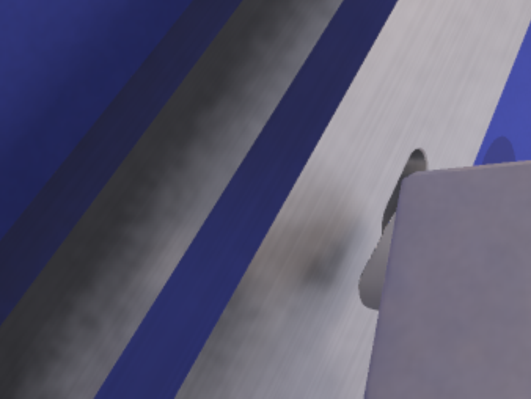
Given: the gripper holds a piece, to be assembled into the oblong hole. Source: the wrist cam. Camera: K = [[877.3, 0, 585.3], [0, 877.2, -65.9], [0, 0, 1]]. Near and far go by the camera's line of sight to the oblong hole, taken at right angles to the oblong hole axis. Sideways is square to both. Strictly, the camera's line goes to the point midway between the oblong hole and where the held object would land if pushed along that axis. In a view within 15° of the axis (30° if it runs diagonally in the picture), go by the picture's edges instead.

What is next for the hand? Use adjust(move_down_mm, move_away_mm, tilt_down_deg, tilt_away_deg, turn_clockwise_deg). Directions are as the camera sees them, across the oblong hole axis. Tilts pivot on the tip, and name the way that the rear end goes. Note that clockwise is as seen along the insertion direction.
adjust(-5.4, 6.1, -3, 10, 3)
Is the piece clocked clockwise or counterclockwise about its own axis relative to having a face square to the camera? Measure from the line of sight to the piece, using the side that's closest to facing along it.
Clockwise
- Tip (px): (385, 252)
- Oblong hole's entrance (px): (405, 195)
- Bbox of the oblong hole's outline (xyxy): [382, 149, 427, 244]
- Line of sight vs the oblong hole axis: 62 deg
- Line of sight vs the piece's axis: 52 deg
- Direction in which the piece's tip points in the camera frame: [-0.89, 0.00, 0.46]
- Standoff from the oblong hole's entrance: 2.2 mm
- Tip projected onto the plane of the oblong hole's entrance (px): (364, 249)
